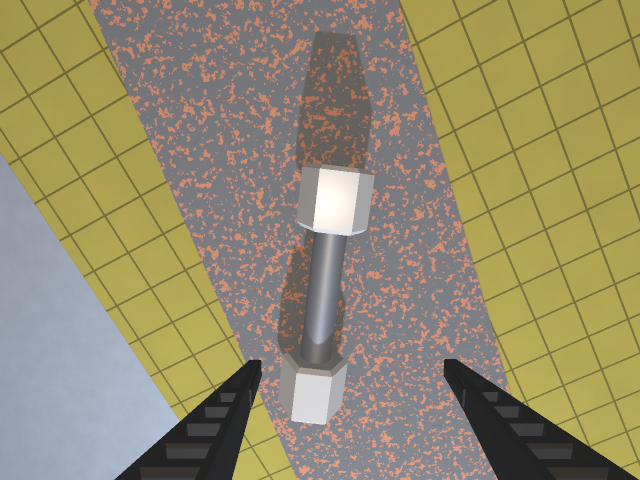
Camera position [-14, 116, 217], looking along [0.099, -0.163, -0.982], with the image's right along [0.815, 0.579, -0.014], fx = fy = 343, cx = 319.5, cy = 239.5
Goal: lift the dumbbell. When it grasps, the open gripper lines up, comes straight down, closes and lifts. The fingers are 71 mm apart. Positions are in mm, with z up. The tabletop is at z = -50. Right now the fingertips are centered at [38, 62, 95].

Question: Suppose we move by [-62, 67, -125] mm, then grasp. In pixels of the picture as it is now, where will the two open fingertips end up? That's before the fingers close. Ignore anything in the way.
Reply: [273, 151] and [375, 149]

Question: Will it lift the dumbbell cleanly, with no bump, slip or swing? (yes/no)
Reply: no

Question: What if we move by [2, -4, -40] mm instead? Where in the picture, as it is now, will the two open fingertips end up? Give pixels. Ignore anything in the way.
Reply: [275, 331] and [415, 330]

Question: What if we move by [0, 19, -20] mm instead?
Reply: [292, 311] and [455, 310]
